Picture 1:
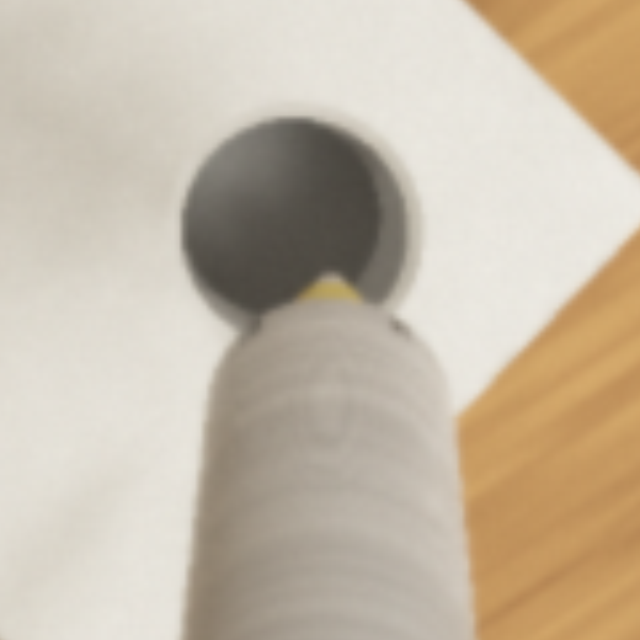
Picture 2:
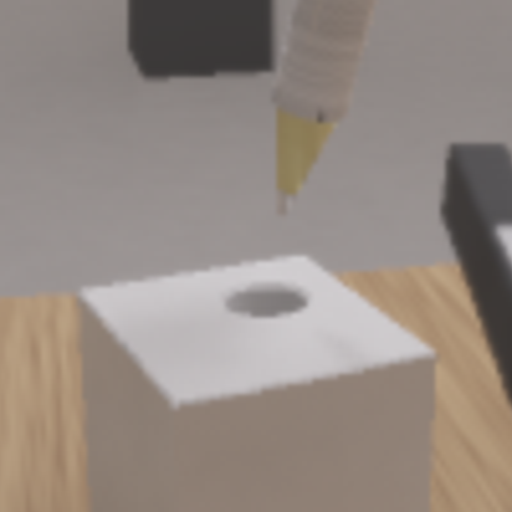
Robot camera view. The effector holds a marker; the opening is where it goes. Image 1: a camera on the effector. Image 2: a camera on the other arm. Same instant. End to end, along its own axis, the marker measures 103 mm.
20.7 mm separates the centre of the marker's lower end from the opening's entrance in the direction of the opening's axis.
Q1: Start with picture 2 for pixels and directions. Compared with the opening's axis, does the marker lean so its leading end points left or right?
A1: Left
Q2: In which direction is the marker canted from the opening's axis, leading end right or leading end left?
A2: Left
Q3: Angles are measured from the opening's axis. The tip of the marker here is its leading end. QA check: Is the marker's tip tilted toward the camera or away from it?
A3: The tip is tilted 9° away from the camera.
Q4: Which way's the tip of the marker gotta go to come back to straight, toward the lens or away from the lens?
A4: Toward
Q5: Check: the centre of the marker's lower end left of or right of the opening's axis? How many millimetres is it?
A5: Right, 3.7 mm
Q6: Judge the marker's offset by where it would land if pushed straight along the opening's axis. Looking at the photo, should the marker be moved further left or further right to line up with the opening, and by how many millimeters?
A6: Further left, 3.7 mm
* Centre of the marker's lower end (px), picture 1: (330, 283)
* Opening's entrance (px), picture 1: (295, 233)
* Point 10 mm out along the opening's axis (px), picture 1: (300, 238)
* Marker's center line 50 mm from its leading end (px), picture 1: (328, 535)
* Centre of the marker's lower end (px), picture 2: (281, 215)
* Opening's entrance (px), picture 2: (266, 298)
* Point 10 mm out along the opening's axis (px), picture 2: (266, 259)
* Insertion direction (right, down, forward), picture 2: [0.03, 0.97, 0.24]
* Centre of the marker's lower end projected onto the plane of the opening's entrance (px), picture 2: (281, 297)
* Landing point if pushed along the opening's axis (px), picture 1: (318, 269)
